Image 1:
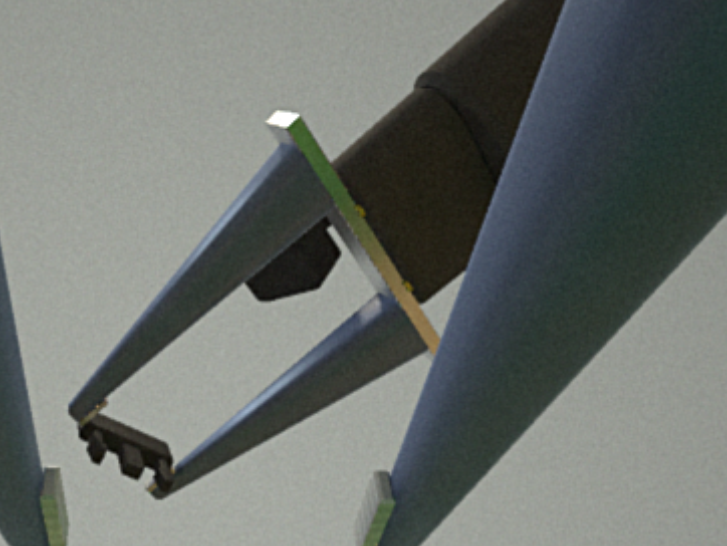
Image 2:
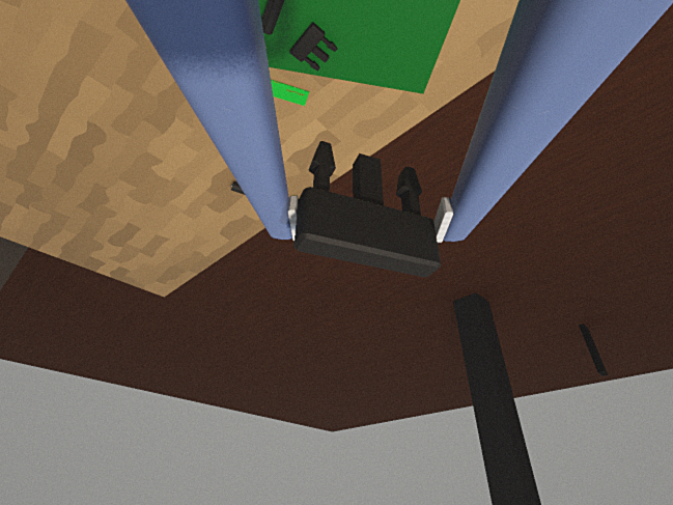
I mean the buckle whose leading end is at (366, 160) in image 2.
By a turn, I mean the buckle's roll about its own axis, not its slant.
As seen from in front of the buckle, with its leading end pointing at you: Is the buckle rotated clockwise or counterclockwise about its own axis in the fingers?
counterclockwise
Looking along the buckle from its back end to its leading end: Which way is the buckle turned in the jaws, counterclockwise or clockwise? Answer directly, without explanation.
clockwise
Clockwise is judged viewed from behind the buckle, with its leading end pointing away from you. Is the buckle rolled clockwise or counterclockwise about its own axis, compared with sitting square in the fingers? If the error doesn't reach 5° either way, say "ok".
clockwise
